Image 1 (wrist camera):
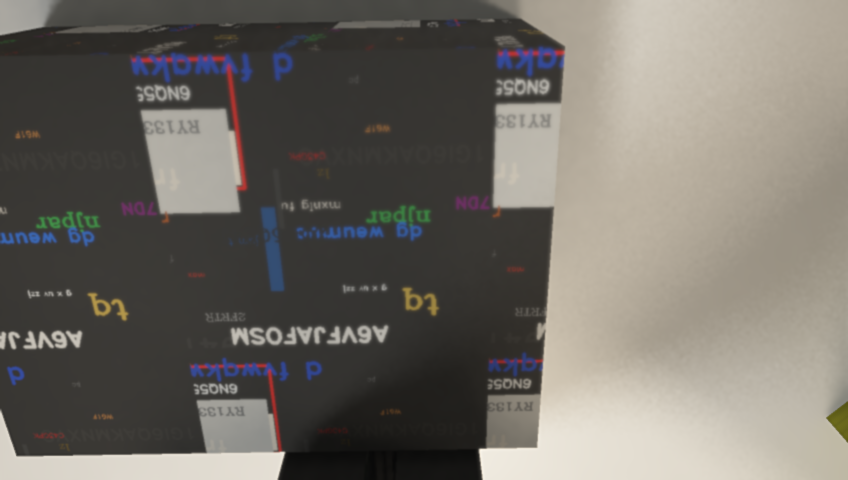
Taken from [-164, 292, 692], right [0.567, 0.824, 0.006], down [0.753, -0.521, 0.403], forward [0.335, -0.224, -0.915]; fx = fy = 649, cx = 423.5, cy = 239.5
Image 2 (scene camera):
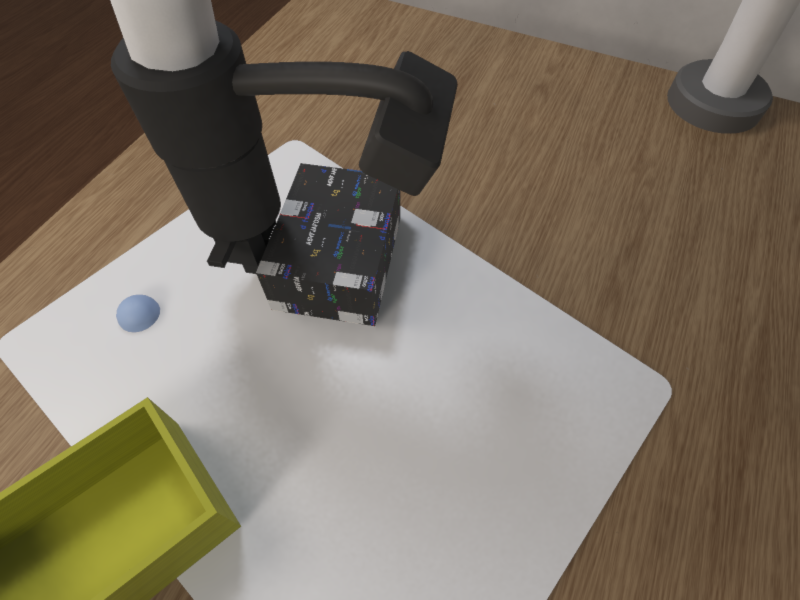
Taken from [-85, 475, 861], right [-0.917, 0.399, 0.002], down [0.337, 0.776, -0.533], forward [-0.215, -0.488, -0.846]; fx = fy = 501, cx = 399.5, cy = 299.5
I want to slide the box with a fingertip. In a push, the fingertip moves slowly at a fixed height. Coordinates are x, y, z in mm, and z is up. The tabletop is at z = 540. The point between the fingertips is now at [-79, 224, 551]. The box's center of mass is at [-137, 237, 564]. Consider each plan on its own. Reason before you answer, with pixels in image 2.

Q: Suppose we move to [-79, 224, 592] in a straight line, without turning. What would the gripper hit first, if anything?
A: Path of the gripper's tip: [260, 264] to [246, 229]
Height above the table: 11 mm to 52 mm
Nothing is in the way.
Answer: Nothing

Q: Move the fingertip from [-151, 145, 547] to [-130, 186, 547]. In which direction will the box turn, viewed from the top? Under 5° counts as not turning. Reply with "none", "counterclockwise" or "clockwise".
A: Center of mass: [336, 242]
Path: [318, 174] to [309, 212]
Looking along the push, its line passes 30 mm right of the center of mass.
Pushing on the right turns it counterclockwise.
Answer: counterclockwise

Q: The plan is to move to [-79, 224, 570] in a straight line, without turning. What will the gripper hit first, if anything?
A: Path of the gripper's tip: [260, 264] to [253, 248]
Height above the table: 11 mm to 30 mm
Nothing is in the way.
Answer: Nothing
